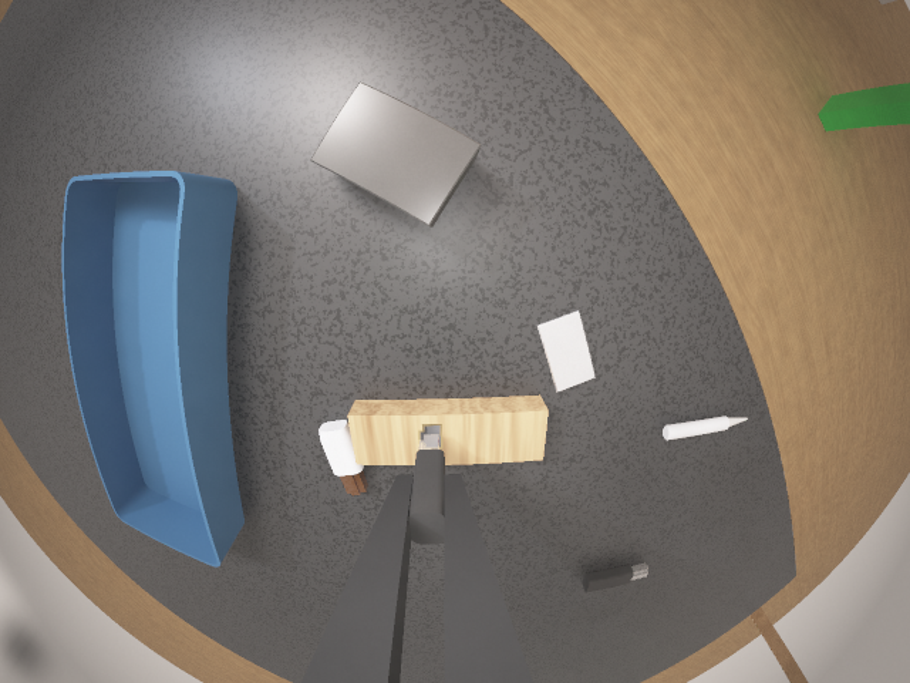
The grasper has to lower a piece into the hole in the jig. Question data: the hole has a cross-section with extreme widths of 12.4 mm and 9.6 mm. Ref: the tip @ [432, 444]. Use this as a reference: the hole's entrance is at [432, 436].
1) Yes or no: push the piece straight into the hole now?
Yes. It's lined up and straight, so slide it straight in.
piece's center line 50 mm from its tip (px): [427, 522]
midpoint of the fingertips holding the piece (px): [429, 482]
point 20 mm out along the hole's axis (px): [431, 461]
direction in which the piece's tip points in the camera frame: [-0.02, -0.30, 0.96]
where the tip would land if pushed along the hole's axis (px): [432, 436]
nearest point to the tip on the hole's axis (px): [432, 444]
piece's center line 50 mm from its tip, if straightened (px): [427, 522]
